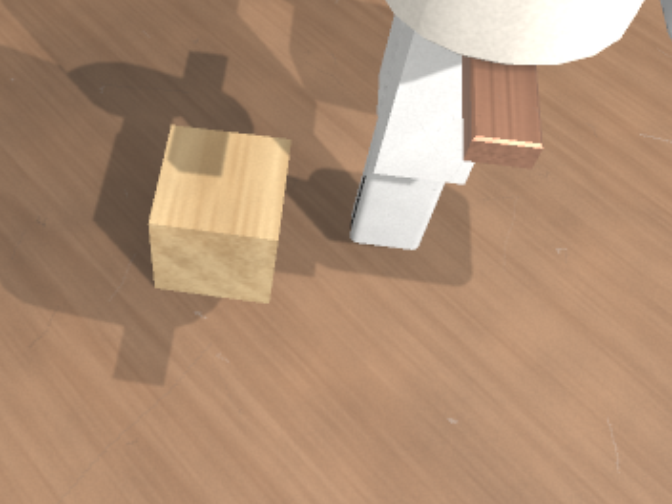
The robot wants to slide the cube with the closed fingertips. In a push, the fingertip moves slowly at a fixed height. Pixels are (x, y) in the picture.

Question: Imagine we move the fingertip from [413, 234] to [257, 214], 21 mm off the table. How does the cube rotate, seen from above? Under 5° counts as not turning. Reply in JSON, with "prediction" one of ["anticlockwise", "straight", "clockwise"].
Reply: {"prediction": "straight"}
